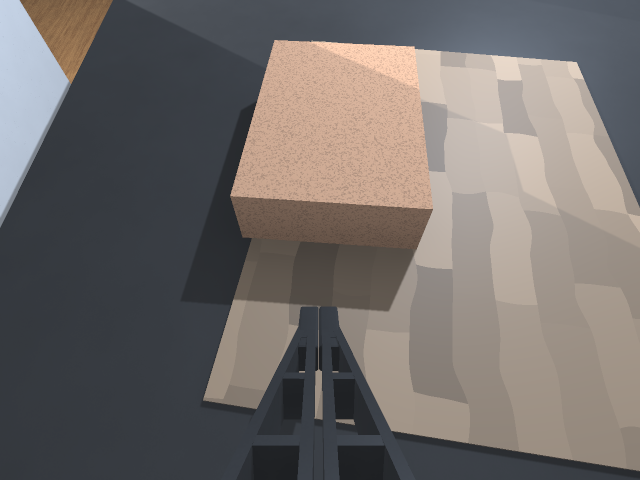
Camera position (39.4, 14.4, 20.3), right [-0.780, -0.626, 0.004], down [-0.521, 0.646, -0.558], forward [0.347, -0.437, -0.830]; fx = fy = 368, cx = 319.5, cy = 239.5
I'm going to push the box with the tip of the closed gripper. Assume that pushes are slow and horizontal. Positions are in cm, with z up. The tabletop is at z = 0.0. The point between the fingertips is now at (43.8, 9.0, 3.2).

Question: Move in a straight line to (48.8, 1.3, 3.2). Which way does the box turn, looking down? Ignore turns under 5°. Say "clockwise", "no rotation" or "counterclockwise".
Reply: no rotation
